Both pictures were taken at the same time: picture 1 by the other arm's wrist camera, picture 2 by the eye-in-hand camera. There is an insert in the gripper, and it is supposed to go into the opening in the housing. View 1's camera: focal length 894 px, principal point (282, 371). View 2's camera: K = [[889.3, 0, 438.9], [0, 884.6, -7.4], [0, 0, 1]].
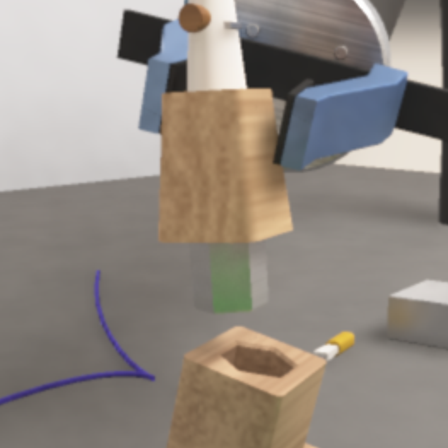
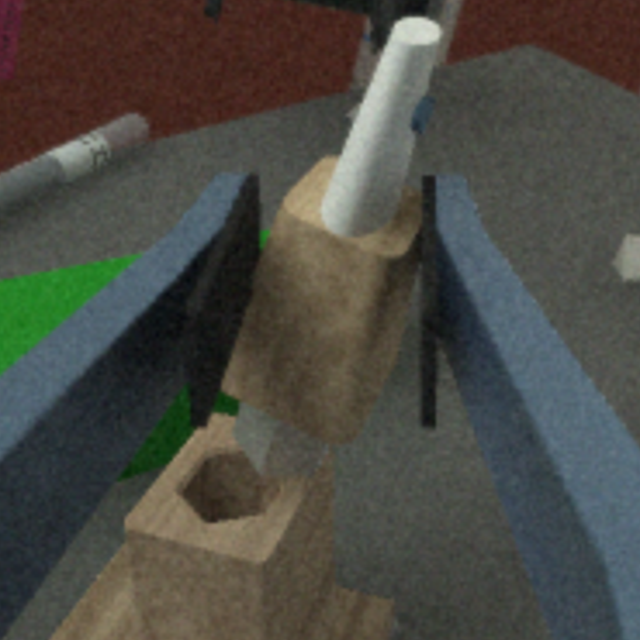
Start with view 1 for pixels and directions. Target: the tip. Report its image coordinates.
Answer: (231, 306)

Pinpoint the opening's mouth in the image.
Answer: (257, 358)

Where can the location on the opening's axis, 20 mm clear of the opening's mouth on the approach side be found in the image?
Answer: (273, 290)

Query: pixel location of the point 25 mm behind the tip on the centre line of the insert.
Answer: (225, 212)

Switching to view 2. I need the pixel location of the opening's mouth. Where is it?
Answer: (234, 480)

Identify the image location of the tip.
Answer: (283, 439)

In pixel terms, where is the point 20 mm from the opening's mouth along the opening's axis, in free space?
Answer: (231, 391)

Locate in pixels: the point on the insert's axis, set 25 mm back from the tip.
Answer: (316, 338)

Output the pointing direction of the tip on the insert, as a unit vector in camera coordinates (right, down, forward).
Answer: [-0.30, 0.90, 0.32]

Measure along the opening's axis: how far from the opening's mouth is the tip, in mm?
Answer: 11.6 mm

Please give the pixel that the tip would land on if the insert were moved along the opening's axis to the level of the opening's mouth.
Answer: (285, 490)

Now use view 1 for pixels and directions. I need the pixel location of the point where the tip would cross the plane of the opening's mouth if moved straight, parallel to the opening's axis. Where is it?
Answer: (223, 345)

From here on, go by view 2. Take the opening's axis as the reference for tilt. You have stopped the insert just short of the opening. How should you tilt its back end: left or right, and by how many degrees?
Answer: Left, 14.7°

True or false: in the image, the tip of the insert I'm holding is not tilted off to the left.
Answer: False

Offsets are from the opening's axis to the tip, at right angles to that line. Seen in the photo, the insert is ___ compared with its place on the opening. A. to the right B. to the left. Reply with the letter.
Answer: A

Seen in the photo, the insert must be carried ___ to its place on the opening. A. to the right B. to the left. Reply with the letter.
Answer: B

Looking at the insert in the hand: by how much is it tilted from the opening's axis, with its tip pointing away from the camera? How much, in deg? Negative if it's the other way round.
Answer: 10.1

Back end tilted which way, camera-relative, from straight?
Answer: Toward the camera.

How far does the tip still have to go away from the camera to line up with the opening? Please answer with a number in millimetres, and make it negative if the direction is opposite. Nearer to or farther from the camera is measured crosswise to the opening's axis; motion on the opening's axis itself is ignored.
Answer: 4.7

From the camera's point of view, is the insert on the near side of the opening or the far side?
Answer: The near side.

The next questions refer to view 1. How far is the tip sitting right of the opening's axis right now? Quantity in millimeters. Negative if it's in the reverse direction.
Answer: -10.0

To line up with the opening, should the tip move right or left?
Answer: Right
